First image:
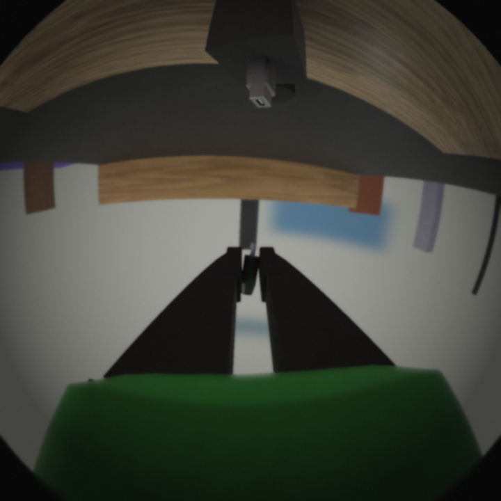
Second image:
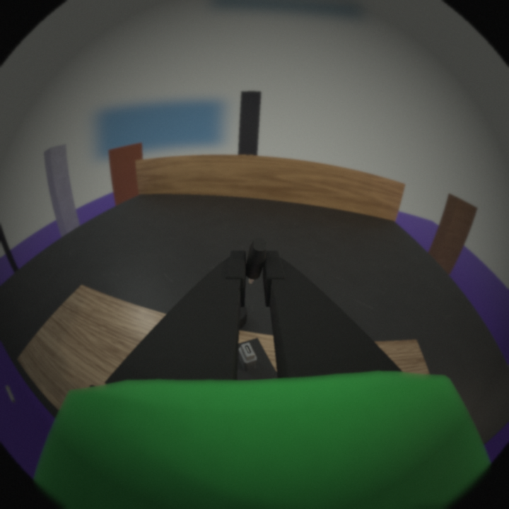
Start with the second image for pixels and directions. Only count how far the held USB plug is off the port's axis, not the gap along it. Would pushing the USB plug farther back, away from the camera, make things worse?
Yes

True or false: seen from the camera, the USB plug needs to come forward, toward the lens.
True

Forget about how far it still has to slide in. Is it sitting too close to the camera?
No

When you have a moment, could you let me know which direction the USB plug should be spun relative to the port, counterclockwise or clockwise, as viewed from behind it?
Counterclockwise

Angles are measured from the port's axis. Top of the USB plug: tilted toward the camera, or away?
Toward

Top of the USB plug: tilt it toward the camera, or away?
Away

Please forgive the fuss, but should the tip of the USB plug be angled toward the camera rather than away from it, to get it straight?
Yes

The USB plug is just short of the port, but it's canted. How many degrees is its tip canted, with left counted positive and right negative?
+7°
